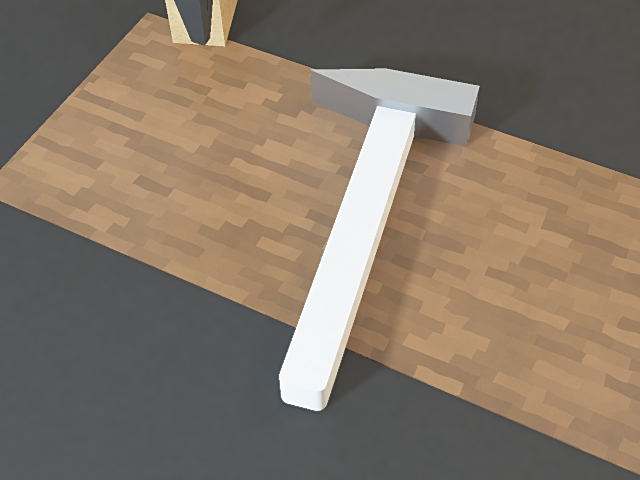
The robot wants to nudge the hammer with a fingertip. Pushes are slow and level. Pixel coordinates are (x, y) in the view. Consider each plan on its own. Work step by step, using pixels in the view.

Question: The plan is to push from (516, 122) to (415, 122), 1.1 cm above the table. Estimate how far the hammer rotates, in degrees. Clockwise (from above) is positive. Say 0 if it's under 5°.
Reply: Center of mass: (401, 118)
The line of the push goes through the center of mass.
That leaves almost no lever to turn it.
Answer: 0

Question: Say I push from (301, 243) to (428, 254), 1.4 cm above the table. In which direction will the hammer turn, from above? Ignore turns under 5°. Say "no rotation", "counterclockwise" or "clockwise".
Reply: Center of mass: (401, 118)
Looking along the push, its line passes 11.6 cm right of the center of mass.
Pushing on the right turns it counterclockwise.
Answer: counterclockwise

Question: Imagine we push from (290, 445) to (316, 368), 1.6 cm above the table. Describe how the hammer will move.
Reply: Center of mass: (401, 118)
The line of the push goes through the center of mass.
That leaves almost no lever to turn it.
Answer: It slides along with almost no turn.

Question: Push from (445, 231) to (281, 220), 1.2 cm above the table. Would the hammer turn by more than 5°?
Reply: Center of mass: (401, 118)
Looking along the push, its line passes 9.6 cm left of the center of mass.
Pushing on the left turns it clockwise.
Answer: Yes.

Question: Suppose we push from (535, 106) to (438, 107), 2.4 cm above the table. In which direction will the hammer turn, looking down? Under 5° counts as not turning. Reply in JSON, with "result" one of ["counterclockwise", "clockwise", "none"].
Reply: Center of mass: (401, 118)
Looking along the push, its line passes 0.1 cm right of the center of mass.
That leaves almost no lever to turn it.
Answer: {"result": "none"}
